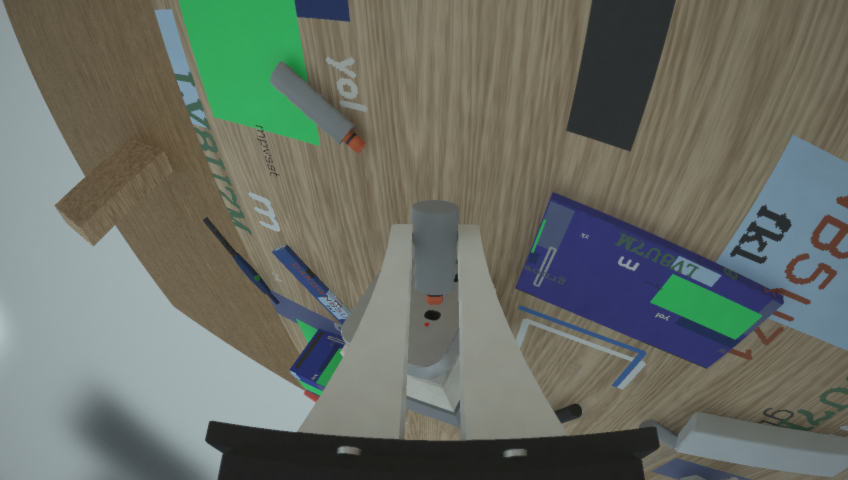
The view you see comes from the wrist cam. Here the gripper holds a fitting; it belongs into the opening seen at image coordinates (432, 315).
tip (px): (434, 300)
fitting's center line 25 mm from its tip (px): (434, 260)
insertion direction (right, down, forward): [0.25, 0.72, 0.64]
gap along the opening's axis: 17 mm
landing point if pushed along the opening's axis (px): (443, 325)

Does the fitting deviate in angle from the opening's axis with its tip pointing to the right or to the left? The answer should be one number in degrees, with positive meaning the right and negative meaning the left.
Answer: -11

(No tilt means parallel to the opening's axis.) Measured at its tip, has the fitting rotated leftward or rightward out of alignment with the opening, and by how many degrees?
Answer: Leftward, 11°

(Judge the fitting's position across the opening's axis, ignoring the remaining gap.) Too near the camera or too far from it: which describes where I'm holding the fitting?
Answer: Too near the camera.

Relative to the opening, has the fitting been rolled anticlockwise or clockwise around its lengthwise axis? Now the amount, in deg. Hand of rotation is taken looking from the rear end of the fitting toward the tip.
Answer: anticlockwise, 23 deg

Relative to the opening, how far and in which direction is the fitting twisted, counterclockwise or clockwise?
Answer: It's twisted 23° counterclockwise.

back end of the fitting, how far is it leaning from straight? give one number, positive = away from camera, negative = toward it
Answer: -10°

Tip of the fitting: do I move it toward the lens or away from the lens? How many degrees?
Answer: Toward the lens, 10°
